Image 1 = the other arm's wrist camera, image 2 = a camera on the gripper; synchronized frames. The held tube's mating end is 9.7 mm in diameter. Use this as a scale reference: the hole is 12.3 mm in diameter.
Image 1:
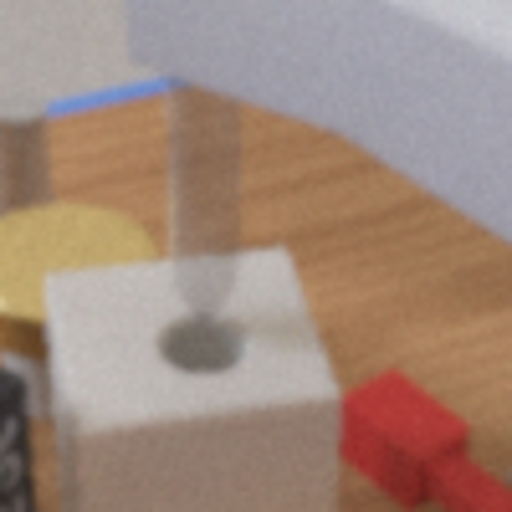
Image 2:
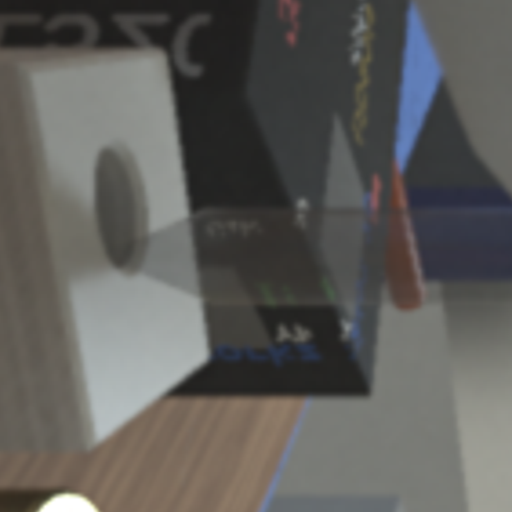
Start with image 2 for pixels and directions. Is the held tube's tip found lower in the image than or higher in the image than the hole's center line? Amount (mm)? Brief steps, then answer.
Tip at [128, 256], hole at [122, 208]
Gap along the axis ≈ 0.2 mm
Pushed straight in, it lands at [127, 256]
Its miss has a component of 48.5 px toward the bottom of the picture
Scale that way ≈ 9.84 px/mm
Offset = 48.5 / 9.84 = 4.9 mm
So: 4.9 mm lower
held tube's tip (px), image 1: [204, 320]
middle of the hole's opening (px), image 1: [204, 342]
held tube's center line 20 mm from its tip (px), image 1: [204, 208]
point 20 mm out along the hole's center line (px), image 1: [203, 229]
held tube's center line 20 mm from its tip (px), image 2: [317, 256]
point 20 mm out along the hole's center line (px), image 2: [312, 208]
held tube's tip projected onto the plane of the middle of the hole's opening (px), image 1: [204, 321]
